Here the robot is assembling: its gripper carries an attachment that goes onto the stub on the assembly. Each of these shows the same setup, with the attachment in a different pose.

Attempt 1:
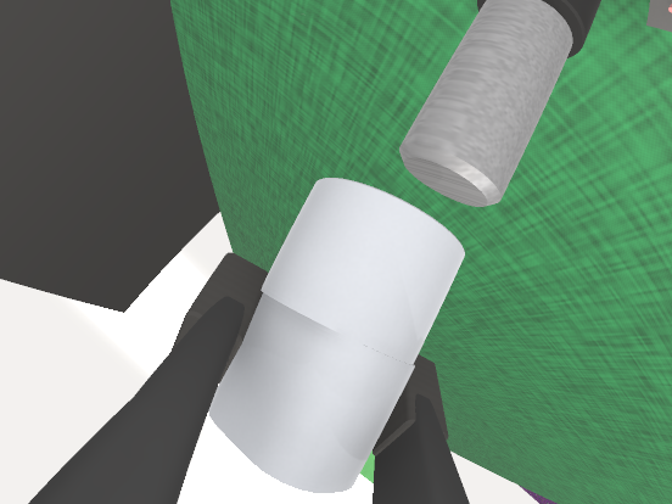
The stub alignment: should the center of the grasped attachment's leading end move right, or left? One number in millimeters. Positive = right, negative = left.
6
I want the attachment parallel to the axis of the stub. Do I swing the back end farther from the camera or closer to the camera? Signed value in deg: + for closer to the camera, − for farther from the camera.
-7
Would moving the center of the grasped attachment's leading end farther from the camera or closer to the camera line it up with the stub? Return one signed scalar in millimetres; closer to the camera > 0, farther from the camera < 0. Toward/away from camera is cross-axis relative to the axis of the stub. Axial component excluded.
1
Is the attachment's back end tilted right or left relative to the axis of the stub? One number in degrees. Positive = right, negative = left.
2
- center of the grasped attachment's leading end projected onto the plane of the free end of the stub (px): (416, 170)
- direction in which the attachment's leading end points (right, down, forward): [0.44, -0.90, 0.02]
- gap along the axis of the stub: 12 mm

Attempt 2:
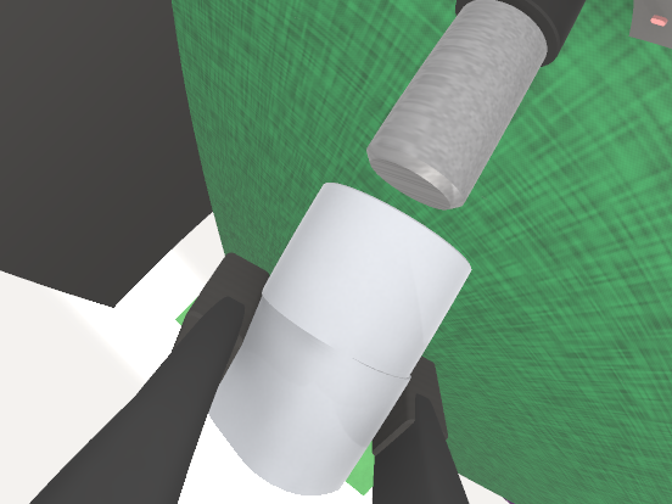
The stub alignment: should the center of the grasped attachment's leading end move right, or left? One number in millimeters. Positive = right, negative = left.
-2
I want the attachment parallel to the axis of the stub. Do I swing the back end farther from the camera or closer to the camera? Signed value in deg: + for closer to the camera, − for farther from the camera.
0
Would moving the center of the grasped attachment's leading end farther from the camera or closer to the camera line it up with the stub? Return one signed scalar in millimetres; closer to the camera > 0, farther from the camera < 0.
-3
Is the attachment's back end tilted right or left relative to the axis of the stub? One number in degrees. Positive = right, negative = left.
0
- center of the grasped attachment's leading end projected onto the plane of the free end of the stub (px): (421, 187)
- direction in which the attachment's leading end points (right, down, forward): [0.50, -0.86, -0.06]
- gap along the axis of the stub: 9 mm

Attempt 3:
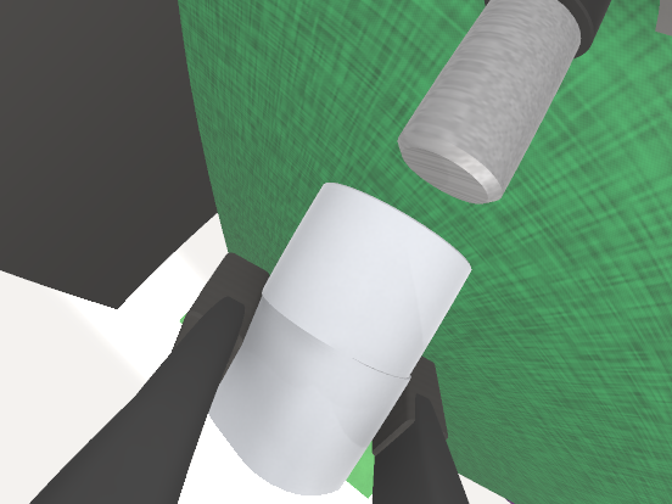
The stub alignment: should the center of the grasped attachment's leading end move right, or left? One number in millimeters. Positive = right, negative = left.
3
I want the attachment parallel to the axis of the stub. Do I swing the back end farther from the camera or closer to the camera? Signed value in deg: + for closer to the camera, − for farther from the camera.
0
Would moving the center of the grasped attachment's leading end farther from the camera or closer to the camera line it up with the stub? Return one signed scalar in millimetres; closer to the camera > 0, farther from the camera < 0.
3
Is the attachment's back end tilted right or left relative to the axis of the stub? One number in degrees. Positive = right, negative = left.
0
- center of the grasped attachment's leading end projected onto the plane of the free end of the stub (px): (429, 173)
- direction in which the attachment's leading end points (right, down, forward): [0.50, -0.86, -0.06]
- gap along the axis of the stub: 13 mm

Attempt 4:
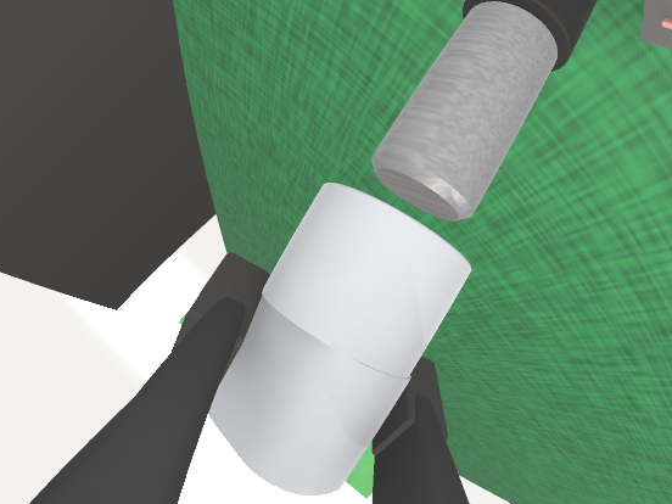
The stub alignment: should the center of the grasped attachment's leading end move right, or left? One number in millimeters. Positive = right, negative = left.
0
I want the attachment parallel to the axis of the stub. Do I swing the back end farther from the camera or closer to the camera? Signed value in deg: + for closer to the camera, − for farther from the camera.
0
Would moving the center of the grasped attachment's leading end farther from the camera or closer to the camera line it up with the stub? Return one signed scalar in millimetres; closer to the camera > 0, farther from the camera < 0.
0
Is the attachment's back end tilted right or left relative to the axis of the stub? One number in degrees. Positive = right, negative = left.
0
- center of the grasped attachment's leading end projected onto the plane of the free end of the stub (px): (416, 195)
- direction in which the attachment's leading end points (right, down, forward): [0.50, -0.86, -0.06]
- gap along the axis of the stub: 7 mm

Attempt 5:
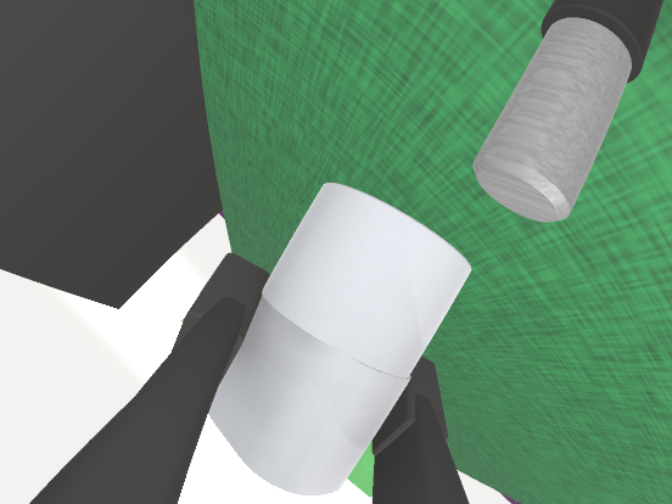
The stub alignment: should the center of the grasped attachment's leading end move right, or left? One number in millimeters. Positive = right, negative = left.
18
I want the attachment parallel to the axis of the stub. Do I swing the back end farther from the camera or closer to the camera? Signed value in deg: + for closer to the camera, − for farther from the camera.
0
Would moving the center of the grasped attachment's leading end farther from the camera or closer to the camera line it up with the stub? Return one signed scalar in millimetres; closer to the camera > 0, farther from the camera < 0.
-3
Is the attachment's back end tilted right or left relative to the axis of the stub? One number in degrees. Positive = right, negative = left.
0
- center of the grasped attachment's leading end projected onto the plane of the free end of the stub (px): (443, 149)
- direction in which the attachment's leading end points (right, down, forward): [0.50, -0.86, -0.06]
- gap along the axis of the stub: 19 mm

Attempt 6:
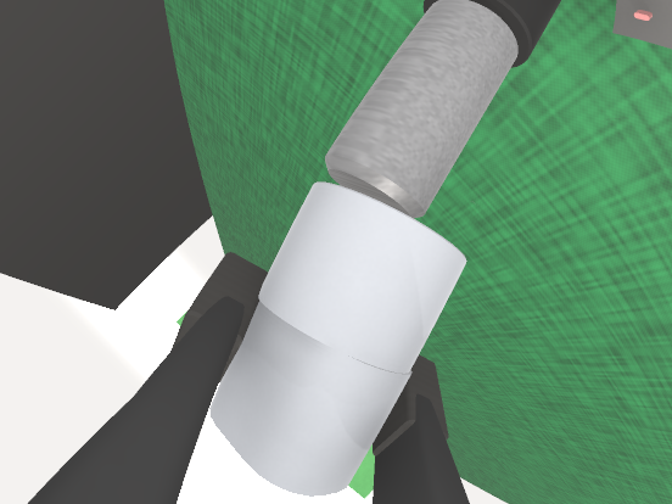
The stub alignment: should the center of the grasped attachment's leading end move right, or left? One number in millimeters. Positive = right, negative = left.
-6
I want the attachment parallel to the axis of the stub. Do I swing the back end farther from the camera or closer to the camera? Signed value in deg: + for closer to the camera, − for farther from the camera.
0
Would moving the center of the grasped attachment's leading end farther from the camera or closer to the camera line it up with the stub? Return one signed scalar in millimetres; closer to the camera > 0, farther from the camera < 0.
-2
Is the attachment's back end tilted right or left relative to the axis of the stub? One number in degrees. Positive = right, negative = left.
3
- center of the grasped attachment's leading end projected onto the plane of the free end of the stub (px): (397, 210)
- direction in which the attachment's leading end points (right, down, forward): [0.46, -0.89, -0.08]
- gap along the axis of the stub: 3 mm

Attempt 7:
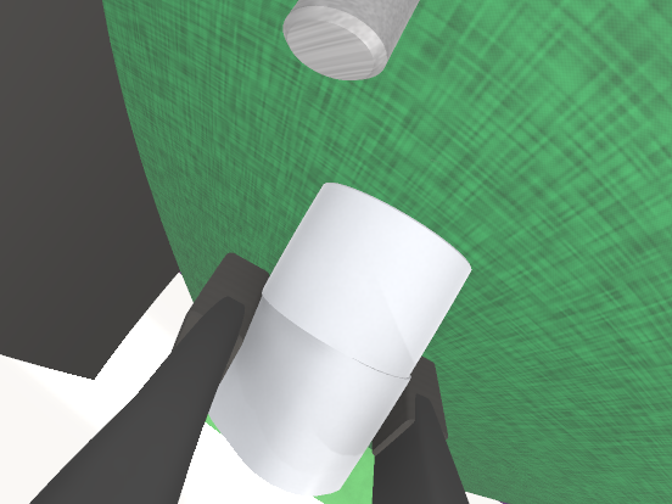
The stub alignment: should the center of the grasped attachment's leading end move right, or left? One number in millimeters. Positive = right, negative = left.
-26
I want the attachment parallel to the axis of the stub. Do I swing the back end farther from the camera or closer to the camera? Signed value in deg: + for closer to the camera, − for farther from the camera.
8
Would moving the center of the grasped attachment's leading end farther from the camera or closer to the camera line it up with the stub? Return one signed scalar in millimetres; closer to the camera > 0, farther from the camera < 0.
5
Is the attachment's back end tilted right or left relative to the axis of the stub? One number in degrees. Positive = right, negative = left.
-8
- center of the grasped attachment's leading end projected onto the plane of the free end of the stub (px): (441, 114)
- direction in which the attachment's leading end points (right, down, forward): [0.50, -0.86, -0.06]
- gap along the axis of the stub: 28 mm

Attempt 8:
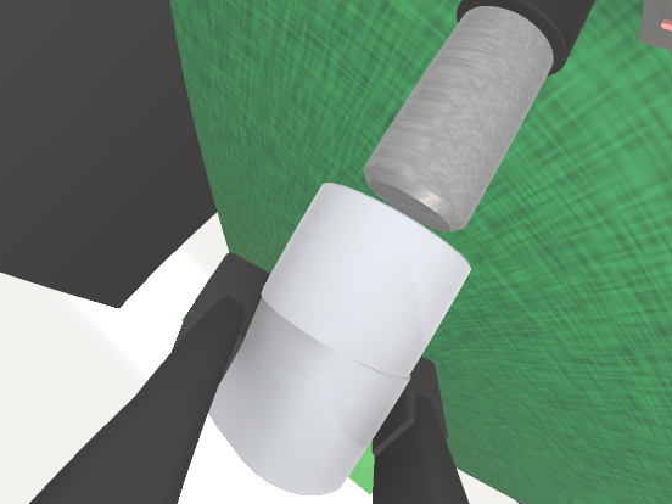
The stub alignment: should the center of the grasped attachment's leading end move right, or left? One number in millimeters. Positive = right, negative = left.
0
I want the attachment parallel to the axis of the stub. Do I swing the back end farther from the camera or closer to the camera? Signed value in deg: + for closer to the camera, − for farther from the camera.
0
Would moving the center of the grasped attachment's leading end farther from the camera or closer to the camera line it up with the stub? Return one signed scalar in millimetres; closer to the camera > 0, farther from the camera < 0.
0
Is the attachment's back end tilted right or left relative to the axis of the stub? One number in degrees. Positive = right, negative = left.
0
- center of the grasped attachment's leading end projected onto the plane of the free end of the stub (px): (408, 206)
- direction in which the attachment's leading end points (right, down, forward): [0.50, -0.86, -0.07]
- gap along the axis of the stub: 5 mm
